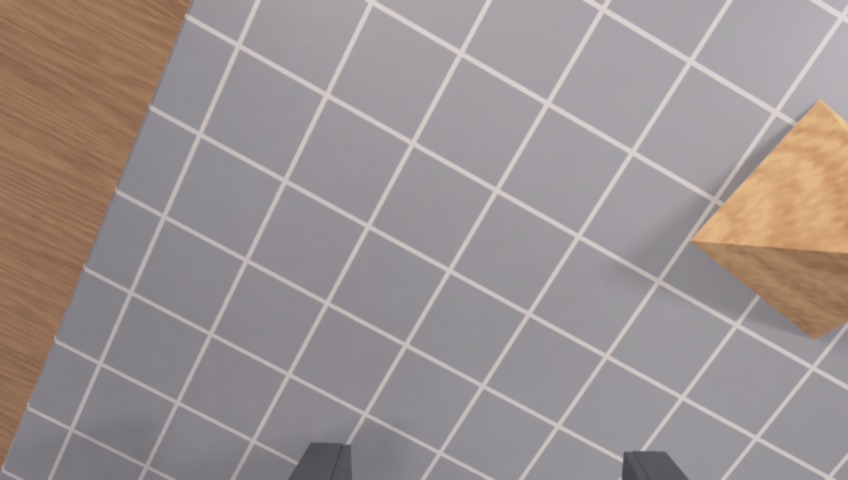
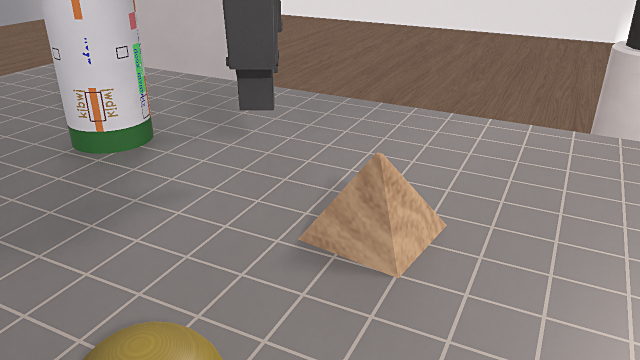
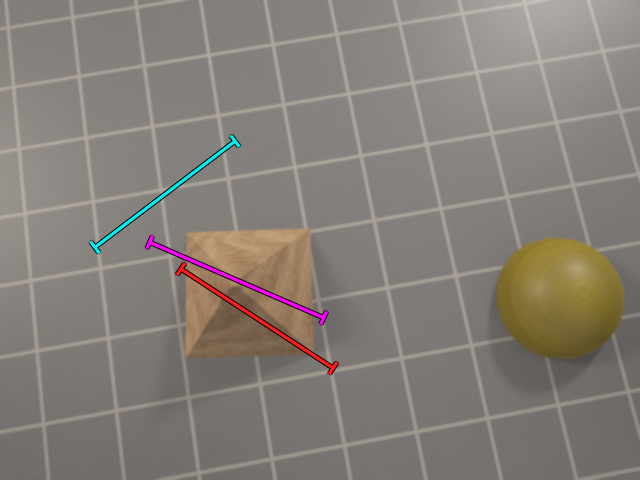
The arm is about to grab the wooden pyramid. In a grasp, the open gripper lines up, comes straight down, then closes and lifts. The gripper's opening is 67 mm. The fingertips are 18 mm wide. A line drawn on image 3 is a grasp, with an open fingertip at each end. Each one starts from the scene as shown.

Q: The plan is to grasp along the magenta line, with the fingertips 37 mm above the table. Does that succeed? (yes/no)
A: no

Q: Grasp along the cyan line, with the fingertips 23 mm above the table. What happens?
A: The fingers miss it, and close on air.
